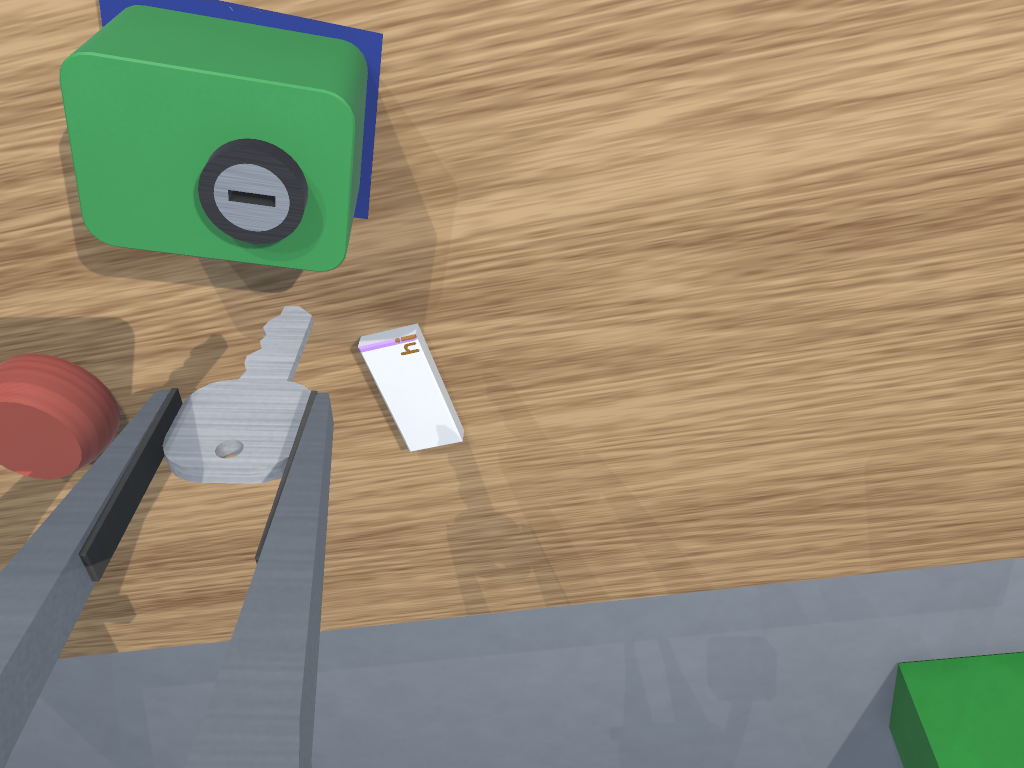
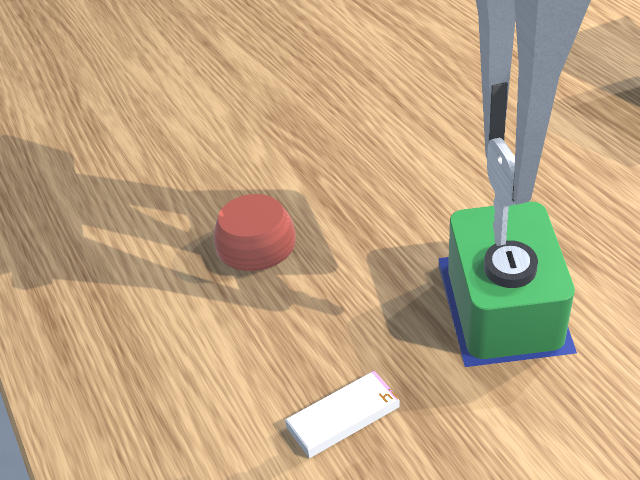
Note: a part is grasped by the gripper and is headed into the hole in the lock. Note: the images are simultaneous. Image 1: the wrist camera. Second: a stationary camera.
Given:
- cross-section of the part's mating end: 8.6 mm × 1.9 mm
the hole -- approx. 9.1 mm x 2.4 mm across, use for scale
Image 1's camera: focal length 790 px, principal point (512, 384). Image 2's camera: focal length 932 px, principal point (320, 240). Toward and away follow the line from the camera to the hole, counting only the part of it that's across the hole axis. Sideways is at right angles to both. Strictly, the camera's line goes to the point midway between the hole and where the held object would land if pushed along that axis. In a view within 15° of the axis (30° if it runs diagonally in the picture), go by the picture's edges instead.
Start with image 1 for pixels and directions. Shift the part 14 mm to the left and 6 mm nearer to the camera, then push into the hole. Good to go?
No. Swing the part's back end 4 degrees to the right, pivoting on its tip. Twist it 10 degrees clockwise, as seen from its back end. Then make that move, and push it straight in.
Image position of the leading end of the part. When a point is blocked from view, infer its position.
(292, 310)
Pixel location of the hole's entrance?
(251, 198)
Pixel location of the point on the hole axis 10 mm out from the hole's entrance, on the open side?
(242, 222)
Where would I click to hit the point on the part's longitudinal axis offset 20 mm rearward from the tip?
(265, 376)
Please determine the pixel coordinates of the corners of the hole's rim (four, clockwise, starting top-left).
(228, 189), (275, 196), (275, 207), (228, 200)
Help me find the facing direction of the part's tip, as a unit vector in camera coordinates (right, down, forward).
[0.01, -0.62, 0.79]
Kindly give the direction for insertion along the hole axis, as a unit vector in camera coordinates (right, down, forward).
[-0.07, -0.63, 0.77]
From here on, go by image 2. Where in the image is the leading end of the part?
(498, 243)
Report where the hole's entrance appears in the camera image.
(511, 259)
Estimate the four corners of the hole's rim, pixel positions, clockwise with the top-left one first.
(505, 251), (511, 250), (516, 268), (510, 268)
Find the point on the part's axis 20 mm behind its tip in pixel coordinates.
(500, 201)
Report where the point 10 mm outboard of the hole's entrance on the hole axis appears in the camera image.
(513, 242)
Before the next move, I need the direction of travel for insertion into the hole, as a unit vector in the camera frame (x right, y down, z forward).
[0.08, 0.67, 0.74]
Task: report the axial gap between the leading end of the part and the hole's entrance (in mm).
24
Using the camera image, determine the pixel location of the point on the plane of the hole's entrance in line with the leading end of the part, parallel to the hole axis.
(494, 285)
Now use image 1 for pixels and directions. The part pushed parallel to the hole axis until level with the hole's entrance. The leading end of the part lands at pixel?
(309, 246)
